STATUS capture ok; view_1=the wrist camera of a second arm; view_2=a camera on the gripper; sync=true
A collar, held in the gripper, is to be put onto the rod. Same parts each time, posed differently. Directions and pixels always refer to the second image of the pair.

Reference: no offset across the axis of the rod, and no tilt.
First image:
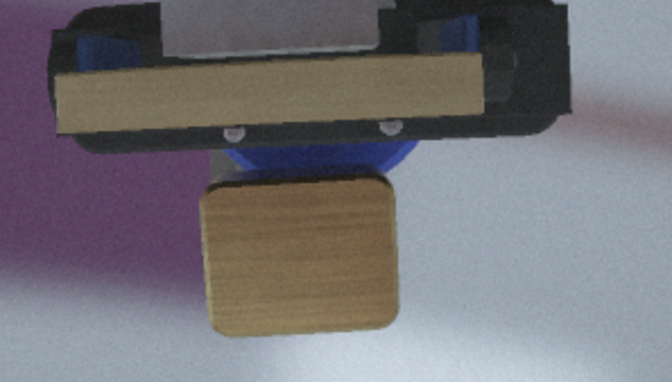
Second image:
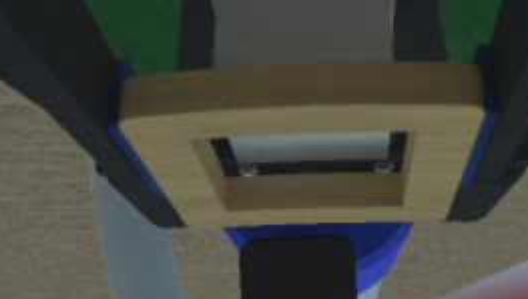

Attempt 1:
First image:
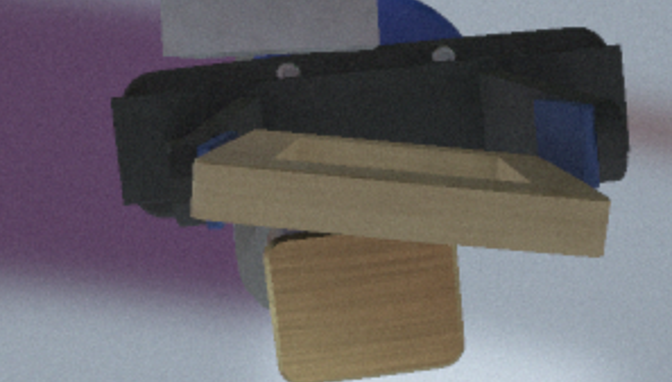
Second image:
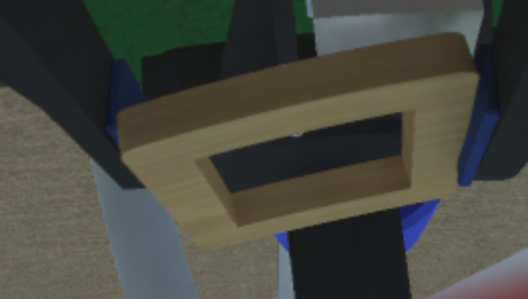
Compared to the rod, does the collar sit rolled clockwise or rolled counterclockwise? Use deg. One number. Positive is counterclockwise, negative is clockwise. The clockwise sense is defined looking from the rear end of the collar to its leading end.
2
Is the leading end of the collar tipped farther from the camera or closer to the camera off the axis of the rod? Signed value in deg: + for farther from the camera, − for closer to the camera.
0
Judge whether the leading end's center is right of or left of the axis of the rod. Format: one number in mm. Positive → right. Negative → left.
-14
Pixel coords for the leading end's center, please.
[306, 137]
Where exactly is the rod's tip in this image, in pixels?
[396, 55]
